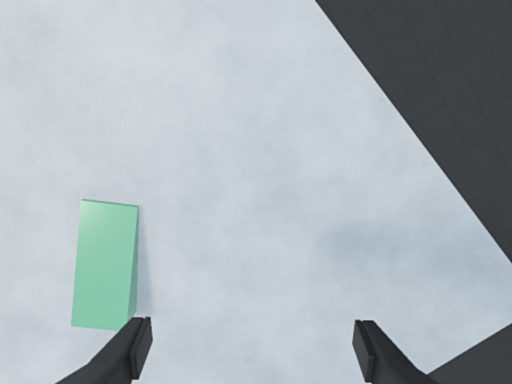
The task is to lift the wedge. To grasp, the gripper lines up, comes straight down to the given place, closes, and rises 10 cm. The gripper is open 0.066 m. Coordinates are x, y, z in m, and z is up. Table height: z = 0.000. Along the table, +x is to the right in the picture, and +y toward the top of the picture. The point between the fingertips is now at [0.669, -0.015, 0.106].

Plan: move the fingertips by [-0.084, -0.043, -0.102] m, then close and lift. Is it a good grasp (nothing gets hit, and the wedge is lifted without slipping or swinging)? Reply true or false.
true

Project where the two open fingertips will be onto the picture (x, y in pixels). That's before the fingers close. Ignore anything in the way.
[68, 273] and [173, 275]

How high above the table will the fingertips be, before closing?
0.004 m
